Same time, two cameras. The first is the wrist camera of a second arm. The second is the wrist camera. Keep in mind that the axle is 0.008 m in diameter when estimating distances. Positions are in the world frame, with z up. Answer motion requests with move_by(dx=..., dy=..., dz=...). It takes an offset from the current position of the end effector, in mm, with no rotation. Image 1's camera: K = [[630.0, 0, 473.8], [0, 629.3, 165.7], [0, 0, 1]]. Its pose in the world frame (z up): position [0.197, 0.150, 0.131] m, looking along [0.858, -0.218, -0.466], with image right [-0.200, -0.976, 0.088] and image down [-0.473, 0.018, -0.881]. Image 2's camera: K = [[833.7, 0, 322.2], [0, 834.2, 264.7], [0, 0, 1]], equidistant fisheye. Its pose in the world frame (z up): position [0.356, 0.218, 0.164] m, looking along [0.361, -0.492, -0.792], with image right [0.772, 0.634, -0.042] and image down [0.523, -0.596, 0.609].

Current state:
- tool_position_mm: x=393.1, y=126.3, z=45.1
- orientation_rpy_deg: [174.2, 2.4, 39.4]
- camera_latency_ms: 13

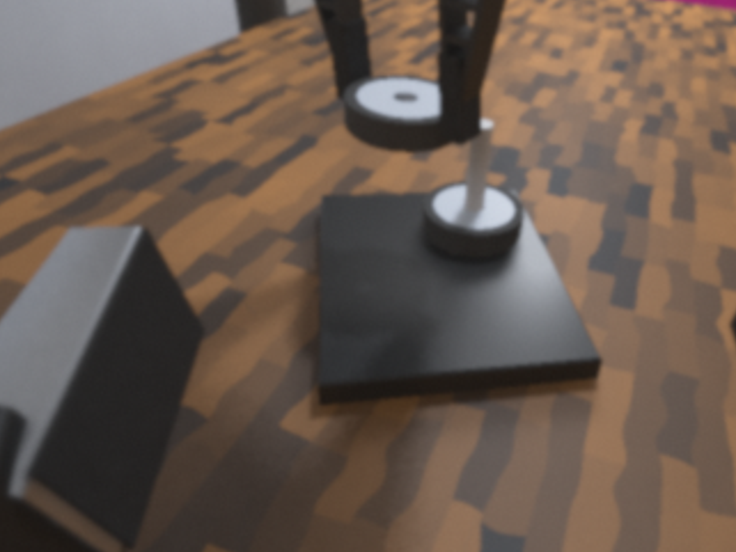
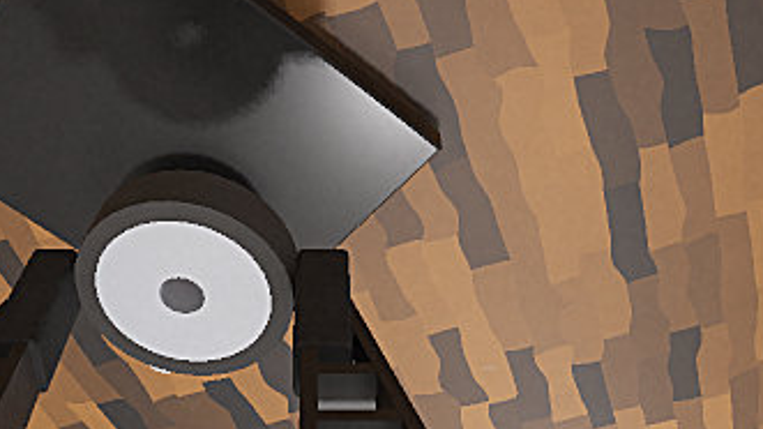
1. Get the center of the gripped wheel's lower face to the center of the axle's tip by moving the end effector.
move_by(dx=11.4, dy=-30.6, dz=-4.3)
